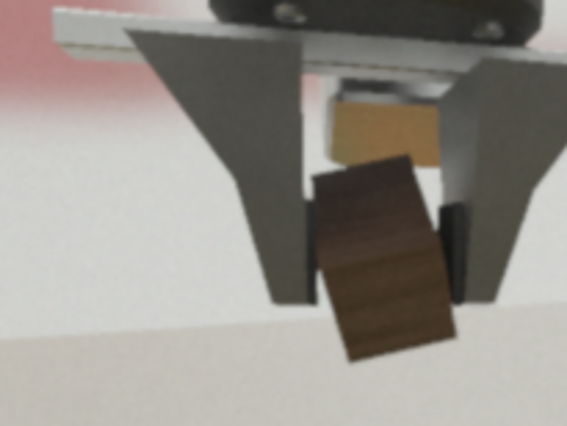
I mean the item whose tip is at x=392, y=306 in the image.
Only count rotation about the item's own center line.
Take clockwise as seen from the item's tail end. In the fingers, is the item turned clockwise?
Yes

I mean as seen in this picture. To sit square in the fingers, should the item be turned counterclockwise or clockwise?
Clockwise

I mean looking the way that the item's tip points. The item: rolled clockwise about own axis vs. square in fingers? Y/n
Yes
